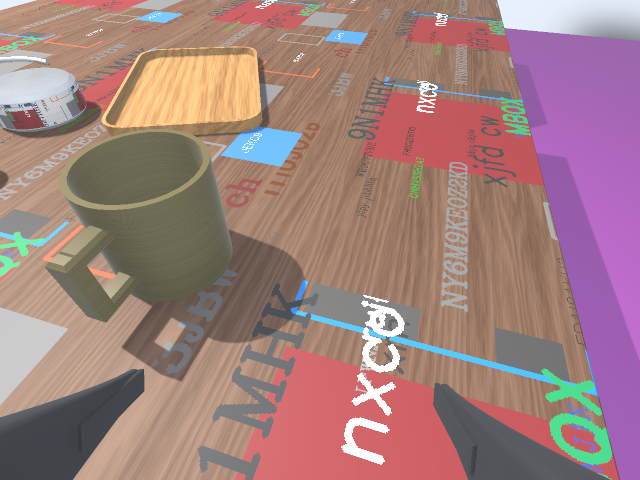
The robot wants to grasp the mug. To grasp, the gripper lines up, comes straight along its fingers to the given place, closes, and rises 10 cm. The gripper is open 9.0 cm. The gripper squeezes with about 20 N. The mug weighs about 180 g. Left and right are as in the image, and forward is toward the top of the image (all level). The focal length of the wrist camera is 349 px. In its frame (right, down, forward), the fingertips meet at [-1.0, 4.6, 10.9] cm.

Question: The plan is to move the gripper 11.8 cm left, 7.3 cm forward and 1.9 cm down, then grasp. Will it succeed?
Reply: Yes.

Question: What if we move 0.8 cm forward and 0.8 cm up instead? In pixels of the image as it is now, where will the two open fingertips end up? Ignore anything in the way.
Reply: [144, 342] and [434, 356]

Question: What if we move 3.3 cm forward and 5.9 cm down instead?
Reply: [207, 362] and [388, 371]

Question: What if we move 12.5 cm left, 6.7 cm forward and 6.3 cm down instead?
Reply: [2, 307] and [158, 314]

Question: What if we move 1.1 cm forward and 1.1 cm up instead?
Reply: [145, 330] and [433, 343]

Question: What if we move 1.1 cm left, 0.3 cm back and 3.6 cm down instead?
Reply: [144, 427] and [382, 439]

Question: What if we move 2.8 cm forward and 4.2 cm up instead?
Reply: [128, 222] and [448, 234]
